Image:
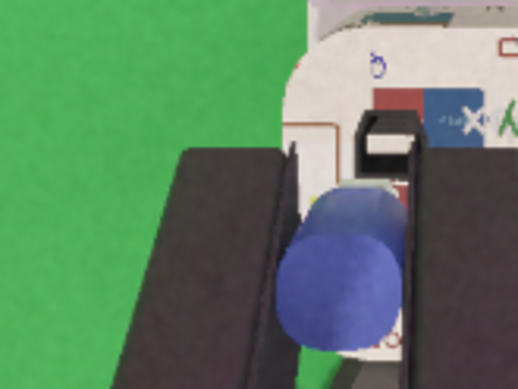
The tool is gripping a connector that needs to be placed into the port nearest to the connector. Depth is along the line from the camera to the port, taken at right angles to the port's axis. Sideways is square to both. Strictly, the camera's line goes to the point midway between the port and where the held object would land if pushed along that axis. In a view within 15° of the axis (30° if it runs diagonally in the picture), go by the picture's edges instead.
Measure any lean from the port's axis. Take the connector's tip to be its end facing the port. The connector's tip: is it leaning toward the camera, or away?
away

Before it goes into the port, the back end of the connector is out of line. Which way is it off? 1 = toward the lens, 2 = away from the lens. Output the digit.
1

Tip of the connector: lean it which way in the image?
Right
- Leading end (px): (364, 212)
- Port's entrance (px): (390, 145)
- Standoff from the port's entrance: 28.5 mm
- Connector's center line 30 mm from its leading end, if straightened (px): (313, 316)
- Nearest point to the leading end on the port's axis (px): (356, 209)
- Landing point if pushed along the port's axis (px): (397, 147)
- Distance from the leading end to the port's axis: 1.0 mm
